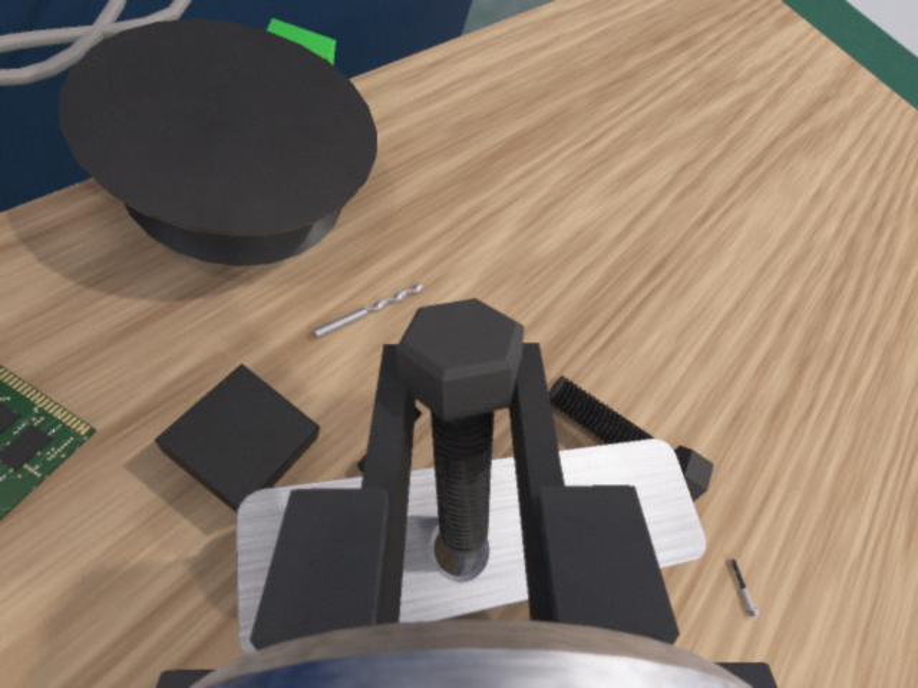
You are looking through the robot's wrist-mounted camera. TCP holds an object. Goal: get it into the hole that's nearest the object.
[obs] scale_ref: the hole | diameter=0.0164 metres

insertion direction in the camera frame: [-0.30, 0.44, 0.84]
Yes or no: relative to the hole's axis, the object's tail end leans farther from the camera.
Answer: no
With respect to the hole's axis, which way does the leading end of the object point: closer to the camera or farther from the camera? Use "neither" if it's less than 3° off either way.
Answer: farther
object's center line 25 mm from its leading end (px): [463, 484]
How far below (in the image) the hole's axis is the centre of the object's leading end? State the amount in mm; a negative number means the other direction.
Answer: -4.3
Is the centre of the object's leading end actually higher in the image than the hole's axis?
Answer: yes
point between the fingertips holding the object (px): [461, 373]
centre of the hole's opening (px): [460, 548]
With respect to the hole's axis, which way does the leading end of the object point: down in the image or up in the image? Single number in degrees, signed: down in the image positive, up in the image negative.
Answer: 26.7
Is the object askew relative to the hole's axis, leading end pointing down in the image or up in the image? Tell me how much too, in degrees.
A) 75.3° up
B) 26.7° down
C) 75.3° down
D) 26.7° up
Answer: B
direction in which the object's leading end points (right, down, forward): [0.01, 0.76, 0.65]
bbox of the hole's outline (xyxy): [435, 521, 483, 575]
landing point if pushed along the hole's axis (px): [456, 534]
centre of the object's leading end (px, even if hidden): [463, 530]
